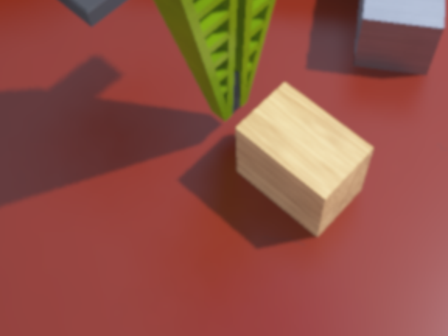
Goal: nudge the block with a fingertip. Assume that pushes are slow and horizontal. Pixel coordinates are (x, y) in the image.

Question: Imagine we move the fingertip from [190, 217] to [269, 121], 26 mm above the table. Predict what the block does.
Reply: It slides, and turns clockwise by about 40° (seen from above).

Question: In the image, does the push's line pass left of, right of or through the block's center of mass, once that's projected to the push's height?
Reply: Left of it

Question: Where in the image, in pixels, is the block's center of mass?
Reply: [301, 160]
